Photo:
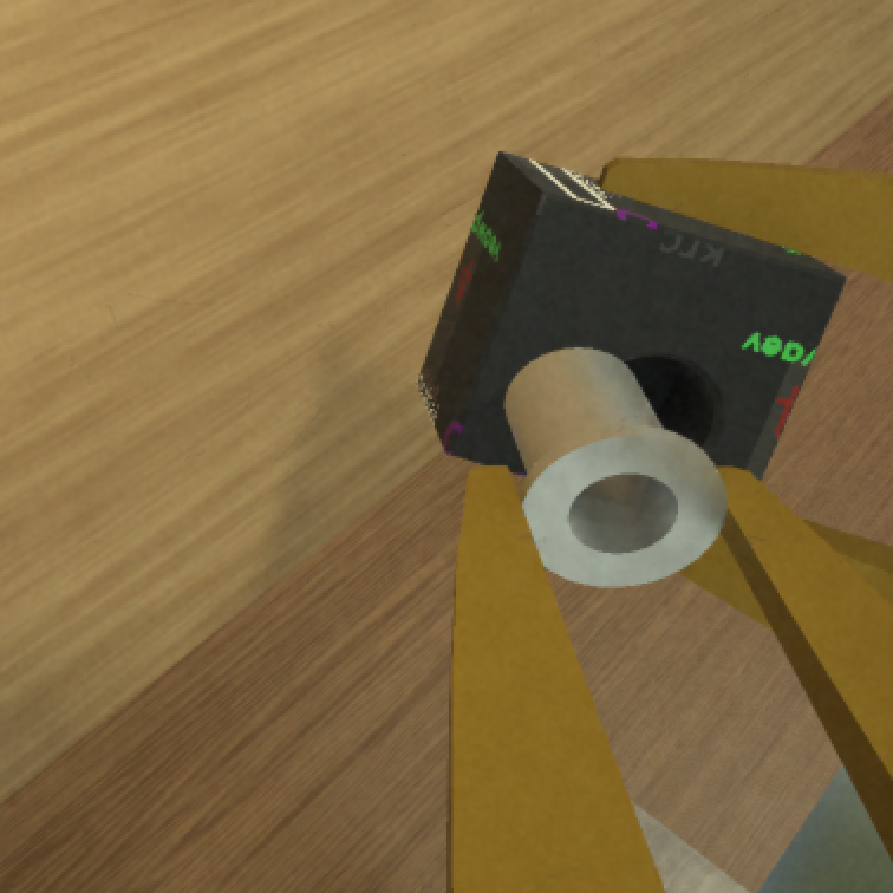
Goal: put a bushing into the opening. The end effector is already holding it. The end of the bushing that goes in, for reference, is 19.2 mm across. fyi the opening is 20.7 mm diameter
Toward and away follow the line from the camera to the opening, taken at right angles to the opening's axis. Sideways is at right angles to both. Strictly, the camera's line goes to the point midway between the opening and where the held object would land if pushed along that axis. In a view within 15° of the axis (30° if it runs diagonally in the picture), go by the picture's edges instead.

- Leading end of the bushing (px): x=571, y=400
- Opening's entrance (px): x=652, y=418
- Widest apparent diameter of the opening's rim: 129 px
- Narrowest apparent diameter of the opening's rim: 115 px
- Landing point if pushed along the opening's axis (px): x=533, y=347

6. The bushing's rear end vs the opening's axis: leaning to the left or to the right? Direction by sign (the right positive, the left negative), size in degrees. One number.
-8

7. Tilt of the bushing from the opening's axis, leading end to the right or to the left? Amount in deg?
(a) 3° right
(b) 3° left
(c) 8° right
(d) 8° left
c

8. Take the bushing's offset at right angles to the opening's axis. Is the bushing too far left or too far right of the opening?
left

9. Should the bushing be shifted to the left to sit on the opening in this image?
No

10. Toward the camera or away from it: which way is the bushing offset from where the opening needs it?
Toward

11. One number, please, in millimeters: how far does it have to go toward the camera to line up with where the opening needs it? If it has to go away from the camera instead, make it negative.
-21.8 mm

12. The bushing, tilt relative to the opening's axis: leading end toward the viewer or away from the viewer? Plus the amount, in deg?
11° toward

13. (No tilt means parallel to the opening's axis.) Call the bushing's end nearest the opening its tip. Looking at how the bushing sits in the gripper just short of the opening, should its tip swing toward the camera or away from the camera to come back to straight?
Its tip should swing 11° away from the camera.
